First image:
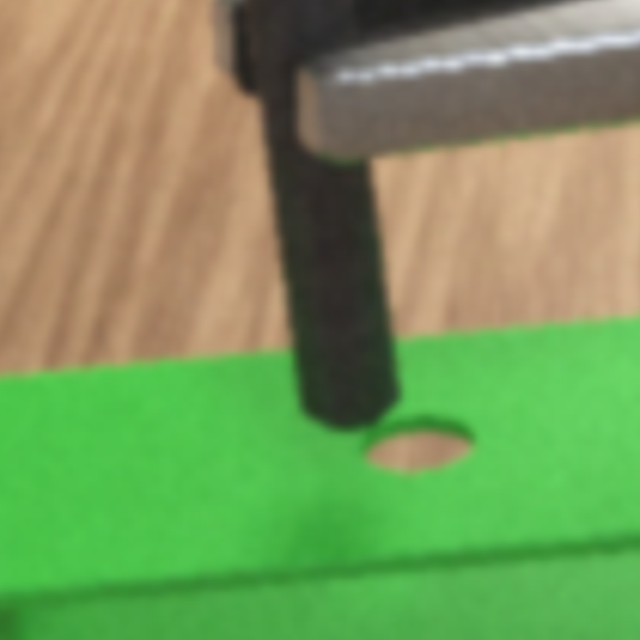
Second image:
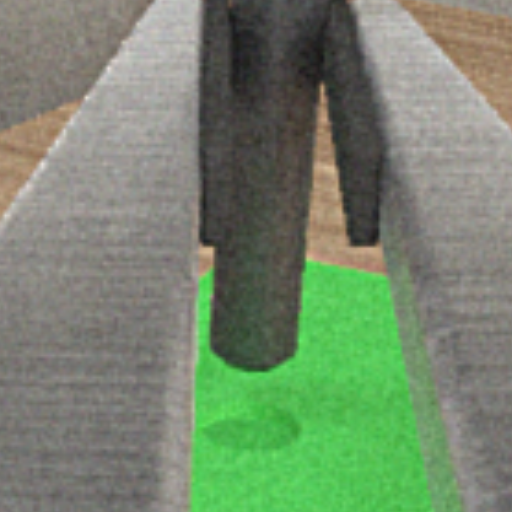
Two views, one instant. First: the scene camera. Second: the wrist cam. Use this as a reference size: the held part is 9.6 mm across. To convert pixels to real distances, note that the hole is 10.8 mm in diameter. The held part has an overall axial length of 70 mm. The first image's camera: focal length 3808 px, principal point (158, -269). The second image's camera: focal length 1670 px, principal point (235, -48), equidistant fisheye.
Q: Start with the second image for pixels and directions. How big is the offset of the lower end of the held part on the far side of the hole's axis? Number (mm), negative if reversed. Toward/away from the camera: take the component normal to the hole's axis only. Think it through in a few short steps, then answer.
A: The second image: lower end at (251, 359), hole at (250, 426)
The first image: lower end at (352, 415), hole at (417, 443)
Let g be the gap along the axis, d the offset away from the second image's camera, and s the offset to the right in the second image
s ≈ -0.4 mm
In the second image it looks 7.2 mm out along the axis: 0.87 g + 0.49 d = 7.2
In the first image it looks -5.7 mm across the axis (right is positive): -0.93 d - 0.36 s = -5.7
Solving: g = 4.7 mm, d = 6.3 mm
Final answer: 6.3

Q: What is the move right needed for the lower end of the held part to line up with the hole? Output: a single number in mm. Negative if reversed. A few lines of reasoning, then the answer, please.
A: Lower end at (251, 359), hole at (250, 426)
Gap along the axis ≈ 4.7 mm
Pushed straight in, it lands at (248, 398)
Its miss has a component of 3.4 px left
Scale that way ≈ 9.43 px/mm
Offset = 3.4 / 9.43 = 0.4 mm
Final answer: 0.4

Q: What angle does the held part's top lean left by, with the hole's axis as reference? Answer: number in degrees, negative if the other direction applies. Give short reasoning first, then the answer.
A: Lower end at (251, 359)
30 mm back along its center line: (272, 92)
If it were straight, that would be at (269, 93)
The difference has a component of 3.4 px right
At about 9.91 px/mm, that's 3.4 / 9.91 = 0.3 mm
Its top leans asin(0.3 / 30) = 1° that way, so its lower end points left
Final answer: -1

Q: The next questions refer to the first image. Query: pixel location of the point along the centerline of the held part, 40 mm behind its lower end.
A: (299, 12)

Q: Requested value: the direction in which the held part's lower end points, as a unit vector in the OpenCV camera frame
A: [0.13, 0.95, 0.29]

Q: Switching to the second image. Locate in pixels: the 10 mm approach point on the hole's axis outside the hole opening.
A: (256, 341)

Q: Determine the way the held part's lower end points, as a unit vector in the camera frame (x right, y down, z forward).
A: [-0.07, 0.98, 0.21]

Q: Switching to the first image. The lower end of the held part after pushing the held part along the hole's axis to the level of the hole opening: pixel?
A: (357, 461)
